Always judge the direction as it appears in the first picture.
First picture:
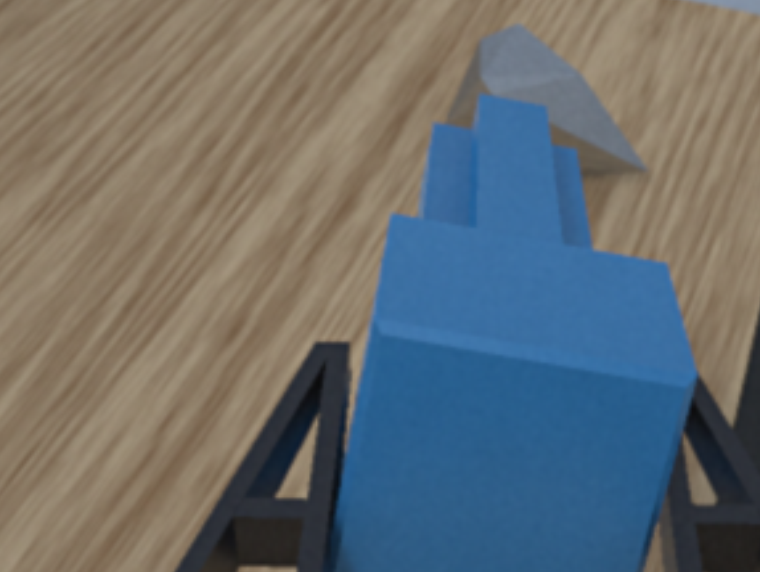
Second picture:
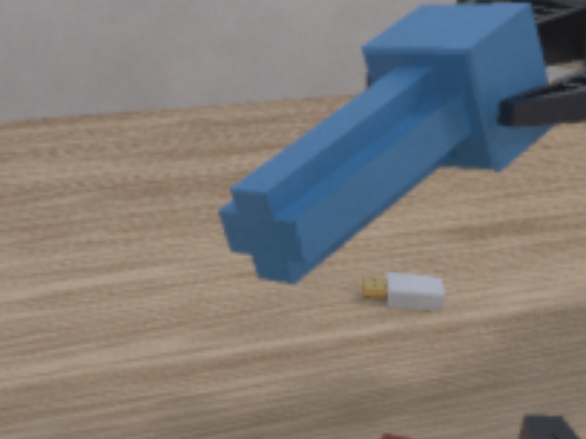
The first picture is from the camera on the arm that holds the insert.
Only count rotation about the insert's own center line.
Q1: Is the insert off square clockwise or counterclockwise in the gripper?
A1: clockwise
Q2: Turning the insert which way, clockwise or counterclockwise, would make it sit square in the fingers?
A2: counterclockwise
